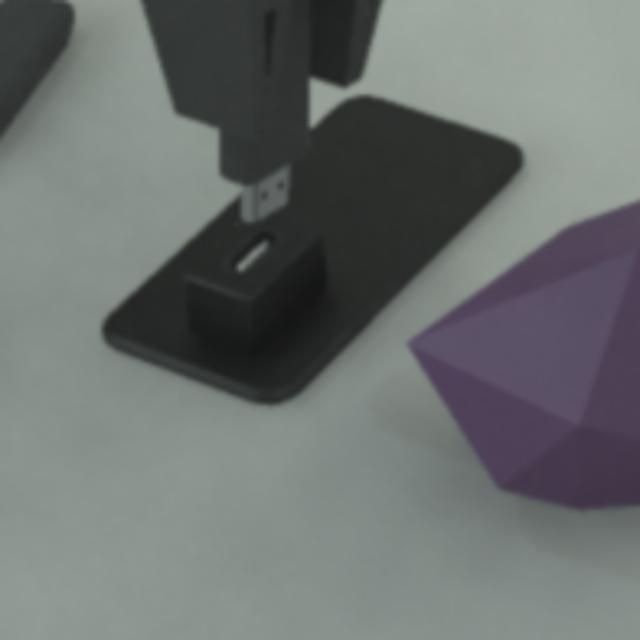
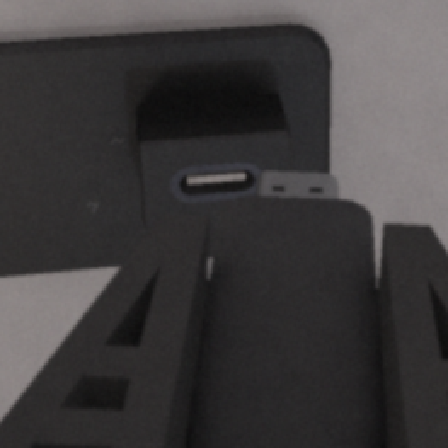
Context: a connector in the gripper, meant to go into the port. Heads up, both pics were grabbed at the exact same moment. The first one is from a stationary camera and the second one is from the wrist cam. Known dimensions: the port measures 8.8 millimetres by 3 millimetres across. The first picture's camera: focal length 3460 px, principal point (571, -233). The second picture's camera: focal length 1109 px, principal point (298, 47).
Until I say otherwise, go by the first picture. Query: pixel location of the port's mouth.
(252, 250)

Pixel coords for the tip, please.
(265, 210)

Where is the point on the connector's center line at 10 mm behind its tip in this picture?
(264, 142)

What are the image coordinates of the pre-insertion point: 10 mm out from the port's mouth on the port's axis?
(245, 192)

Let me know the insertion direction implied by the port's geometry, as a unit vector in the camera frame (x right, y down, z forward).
[0.05, 0.86, 0.50]

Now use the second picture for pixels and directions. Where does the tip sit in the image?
(297, 181)

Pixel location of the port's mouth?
(217, 182)

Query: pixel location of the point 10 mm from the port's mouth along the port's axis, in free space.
(225, 232)

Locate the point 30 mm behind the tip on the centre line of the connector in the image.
(288, 398)

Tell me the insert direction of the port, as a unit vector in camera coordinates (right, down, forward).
[-0.15, -0.43, 0.89]

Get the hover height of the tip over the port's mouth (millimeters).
14.9 mm

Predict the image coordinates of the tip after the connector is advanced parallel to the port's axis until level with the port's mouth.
(277, 110)

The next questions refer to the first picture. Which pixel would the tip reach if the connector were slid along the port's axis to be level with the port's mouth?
(275, 299)

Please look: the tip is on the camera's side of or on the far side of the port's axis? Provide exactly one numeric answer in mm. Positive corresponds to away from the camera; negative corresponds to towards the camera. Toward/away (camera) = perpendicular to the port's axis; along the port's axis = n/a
-11.1

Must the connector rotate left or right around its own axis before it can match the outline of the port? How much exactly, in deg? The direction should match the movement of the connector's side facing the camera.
Right, 2 degrees

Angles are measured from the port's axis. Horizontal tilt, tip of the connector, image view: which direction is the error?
Left

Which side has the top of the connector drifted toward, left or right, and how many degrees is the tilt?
Right, 6°

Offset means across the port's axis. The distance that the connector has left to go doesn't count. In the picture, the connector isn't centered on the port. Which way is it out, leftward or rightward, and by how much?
Rightward, 2.3 mm

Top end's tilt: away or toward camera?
away

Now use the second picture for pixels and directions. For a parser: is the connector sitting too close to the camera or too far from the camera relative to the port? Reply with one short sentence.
It is too close to the camera.

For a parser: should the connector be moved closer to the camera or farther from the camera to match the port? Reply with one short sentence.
It should be moved farther from the camera.
